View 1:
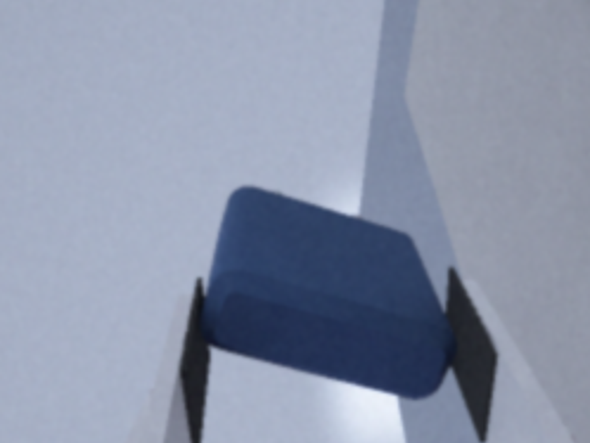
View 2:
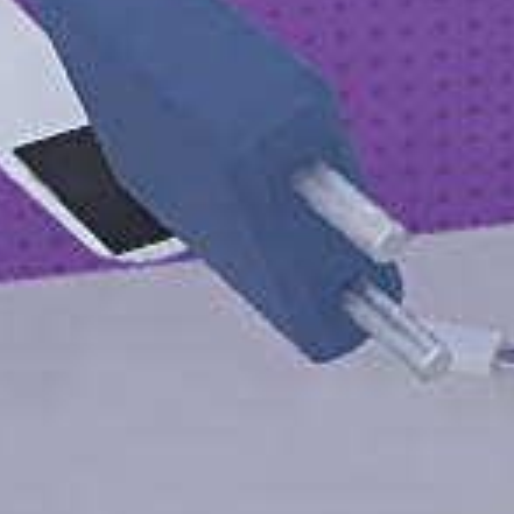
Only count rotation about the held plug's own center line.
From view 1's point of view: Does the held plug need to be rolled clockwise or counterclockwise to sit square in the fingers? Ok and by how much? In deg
Counterclockwise, 20 degrees
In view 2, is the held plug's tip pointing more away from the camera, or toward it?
Toward
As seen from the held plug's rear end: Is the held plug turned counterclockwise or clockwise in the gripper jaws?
Clockwise
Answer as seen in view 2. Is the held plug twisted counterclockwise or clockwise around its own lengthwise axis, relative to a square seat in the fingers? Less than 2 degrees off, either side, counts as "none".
Counterclockwise
